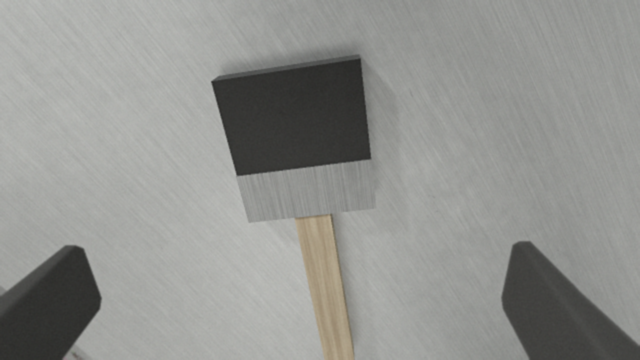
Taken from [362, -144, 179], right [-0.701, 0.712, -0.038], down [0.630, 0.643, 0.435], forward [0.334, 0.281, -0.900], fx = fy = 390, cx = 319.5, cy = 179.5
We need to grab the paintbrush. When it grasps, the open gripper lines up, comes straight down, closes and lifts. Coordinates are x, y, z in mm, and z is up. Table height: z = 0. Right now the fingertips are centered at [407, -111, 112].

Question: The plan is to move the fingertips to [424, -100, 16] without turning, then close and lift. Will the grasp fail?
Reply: Yes.
